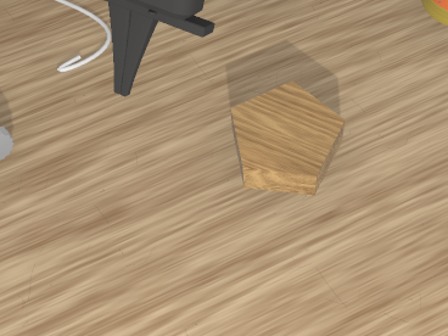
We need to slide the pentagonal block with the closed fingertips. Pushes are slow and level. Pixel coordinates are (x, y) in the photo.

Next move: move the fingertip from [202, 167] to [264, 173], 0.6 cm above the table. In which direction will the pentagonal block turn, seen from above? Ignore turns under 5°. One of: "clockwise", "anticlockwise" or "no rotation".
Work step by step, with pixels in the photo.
In the photo, it goes mostly right.
The center of mass is at [285, 140]. Projected to the push's height, it's at [285, 145].
The push's line passes below the center of mass.
Pushing right, below the center of mass, turns it counterclockwise.
Answer: anticlockwise
